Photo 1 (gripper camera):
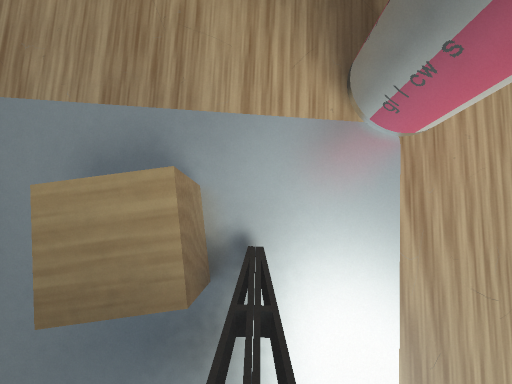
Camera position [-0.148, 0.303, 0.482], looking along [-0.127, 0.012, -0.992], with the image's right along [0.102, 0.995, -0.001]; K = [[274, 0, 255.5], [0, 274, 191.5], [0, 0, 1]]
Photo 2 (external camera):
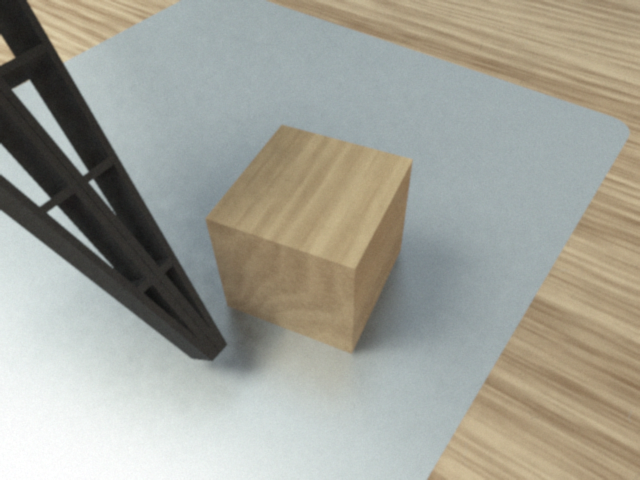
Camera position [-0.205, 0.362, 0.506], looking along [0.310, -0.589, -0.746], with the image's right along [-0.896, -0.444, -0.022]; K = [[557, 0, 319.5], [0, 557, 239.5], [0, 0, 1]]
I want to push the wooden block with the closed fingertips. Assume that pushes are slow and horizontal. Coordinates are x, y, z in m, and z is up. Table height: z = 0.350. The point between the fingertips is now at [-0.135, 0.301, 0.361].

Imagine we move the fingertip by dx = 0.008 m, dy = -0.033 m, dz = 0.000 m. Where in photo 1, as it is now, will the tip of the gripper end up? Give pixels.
[179, 284]

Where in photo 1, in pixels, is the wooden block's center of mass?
[135, 241]

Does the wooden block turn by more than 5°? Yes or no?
Yes
